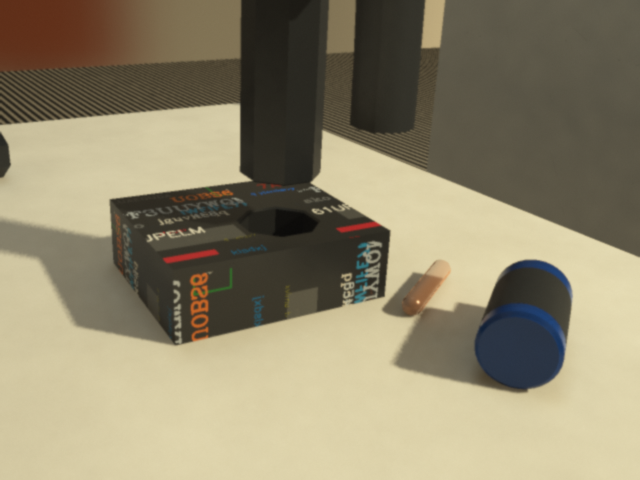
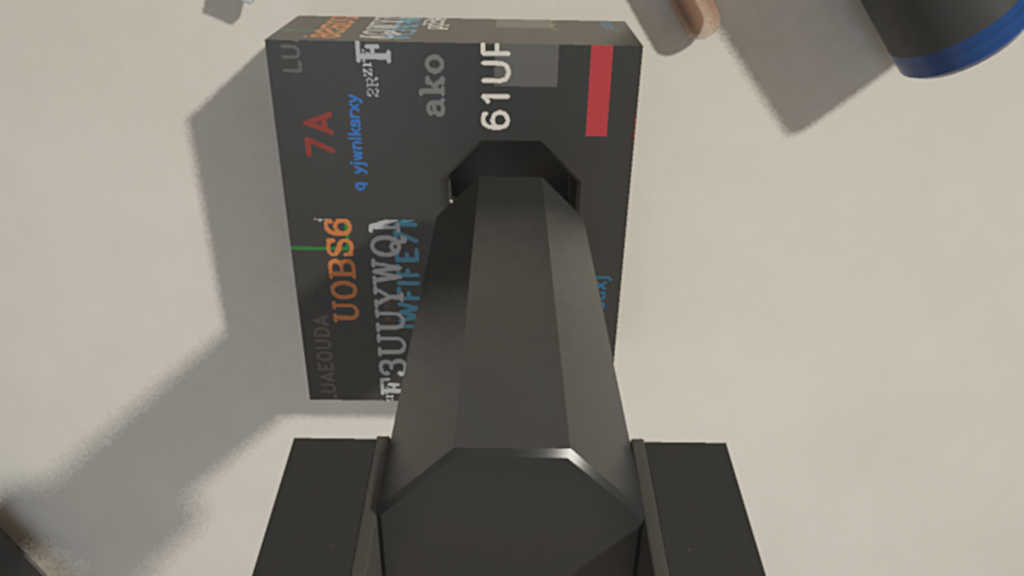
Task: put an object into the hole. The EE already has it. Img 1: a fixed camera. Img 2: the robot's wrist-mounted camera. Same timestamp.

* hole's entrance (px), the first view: (278, 221)
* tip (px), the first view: (280, 173)
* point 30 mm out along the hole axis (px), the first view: (280, 165)
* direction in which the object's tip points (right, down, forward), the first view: [-0.05, 0.92, 0.38]
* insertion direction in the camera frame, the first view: [-0.05, 0.92, 0.38]
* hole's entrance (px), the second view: (509, 207)
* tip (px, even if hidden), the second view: (509, 243)
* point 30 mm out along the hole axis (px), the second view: (510, 251)
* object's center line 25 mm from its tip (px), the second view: (509, 288)
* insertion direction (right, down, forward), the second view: [0.00, -0.47, 0.88]
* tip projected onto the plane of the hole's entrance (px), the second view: (509, 206)
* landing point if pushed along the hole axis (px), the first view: (279, 220)
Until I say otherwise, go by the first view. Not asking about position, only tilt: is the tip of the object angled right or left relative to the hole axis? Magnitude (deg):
0 degrees
